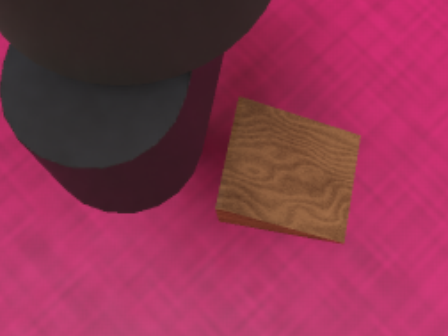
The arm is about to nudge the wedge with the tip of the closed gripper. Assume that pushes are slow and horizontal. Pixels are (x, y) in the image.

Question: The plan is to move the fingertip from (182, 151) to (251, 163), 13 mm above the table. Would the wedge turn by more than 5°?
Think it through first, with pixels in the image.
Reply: In the image, it goes mostly right.
The center of mass is at (274, 170).
The push's line passes through the center of mass.
Pushing right, through the center of mass, slides it with almost no turn.
Answer: No.
